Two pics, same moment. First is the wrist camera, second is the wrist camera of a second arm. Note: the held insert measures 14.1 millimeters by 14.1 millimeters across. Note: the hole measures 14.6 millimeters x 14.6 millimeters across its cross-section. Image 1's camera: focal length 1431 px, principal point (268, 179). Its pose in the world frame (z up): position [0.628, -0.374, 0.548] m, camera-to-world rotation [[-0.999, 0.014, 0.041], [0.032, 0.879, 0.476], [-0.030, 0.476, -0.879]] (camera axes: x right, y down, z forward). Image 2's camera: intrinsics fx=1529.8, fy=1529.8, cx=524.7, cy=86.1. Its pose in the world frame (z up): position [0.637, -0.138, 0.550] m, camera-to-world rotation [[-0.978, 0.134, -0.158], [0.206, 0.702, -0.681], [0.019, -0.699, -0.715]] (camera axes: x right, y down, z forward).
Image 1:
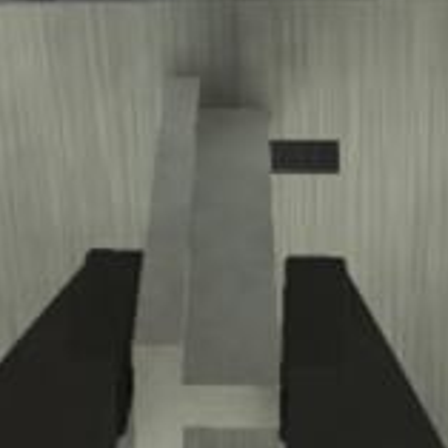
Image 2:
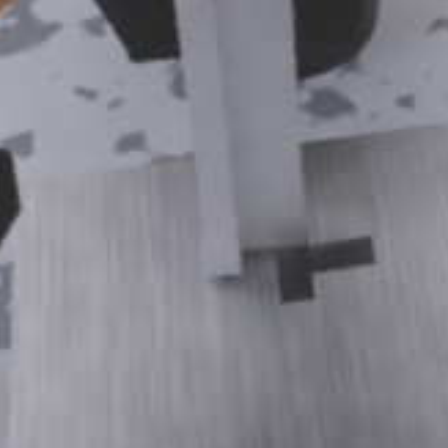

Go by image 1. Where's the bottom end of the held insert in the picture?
(216, 125)
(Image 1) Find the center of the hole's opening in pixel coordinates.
(286, 157)
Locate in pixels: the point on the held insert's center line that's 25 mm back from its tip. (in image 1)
(214, 210)
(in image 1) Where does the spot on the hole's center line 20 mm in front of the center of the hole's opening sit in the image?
(283, 229)
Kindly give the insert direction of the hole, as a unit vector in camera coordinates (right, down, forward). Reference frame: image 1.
[0.03, -0.48, 0.88]
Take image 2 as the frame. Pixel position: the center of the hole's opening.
(325, 257)
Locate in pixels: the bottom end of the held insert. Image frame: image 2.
(257, 236)
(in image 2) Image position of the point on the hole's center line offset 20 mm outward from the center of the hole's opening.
(314, 167)
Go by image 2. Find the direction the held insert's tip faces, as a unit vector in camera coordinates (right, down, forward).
[-0.06, 0.72, 0.69]
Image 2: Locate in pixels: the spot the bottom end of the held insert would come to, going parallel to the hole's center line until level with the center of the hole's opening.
(257, 238)
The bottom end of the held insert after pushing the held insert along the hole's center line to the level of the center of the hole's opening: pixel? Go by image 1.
(217, 123)
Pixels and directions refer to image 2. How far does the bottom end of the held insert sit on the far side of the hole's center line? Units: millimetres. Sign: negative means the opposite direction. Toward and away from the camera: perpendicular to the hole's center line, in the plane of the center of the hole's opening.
6
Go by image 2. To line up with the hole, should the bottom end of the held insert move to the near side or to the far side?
near side
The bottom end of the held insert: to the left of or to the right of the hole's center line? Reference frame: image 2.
left
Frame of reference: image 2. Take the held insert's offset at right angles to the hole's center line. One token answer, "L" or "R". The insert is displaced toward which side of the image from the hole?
L
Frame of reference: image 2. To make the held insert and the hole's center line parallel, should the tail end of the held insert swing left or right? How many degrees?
3° left
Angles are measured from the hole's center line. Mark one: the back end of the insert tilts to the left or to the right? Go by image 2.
right
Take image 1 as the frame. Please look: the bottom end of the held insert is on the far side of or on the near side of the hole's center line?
near side
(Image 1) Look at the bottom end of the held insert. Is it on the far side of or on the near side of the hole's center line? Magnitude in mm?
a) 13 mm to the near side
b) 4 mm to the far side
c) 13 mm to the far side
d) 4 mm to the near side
d
